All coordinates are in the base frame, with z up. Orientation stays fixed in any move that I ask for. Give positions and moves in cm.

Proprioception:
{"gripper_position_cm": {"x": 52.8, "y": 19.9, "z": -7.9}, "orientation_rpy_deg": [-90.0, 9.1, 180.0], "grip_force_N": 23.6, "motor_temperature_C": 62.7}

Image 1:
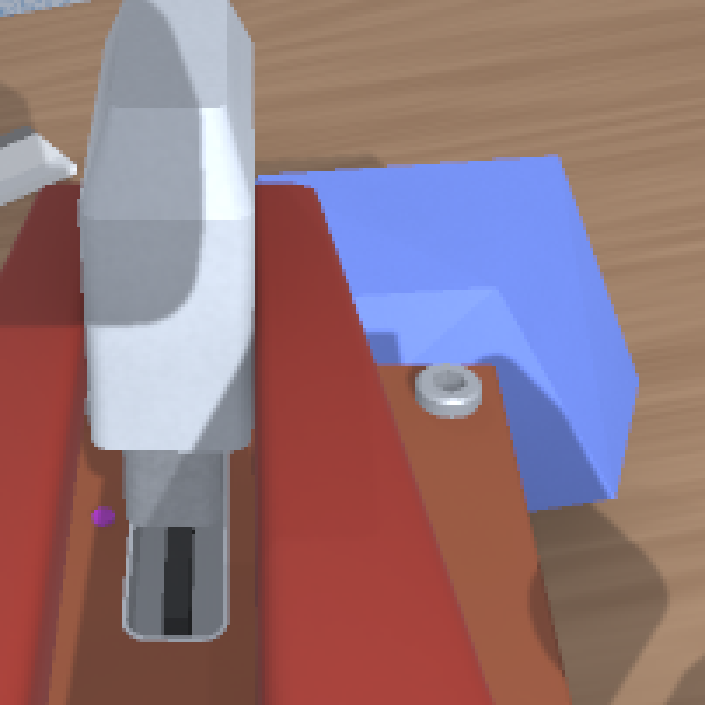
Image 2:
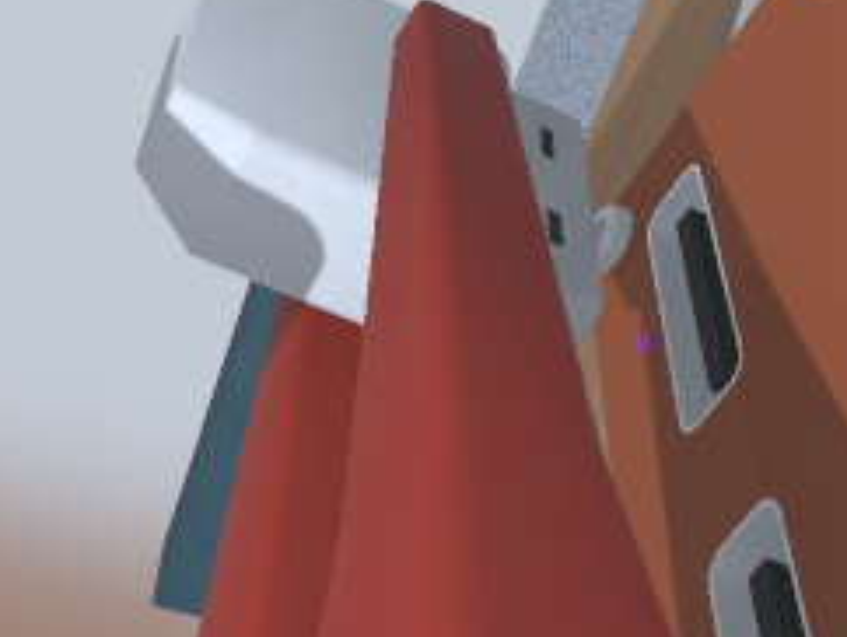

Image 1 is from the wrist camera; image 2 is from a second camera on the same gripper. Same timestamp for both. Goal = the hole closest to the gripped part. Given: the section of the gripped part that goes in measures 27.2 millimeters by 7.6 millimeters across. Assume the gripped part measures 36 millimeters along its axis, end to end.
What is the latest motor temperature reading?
62.7 C
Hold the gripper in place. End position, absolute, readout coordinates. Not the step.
{"x": 52.8, "y": 19.9, "z": -7.9}
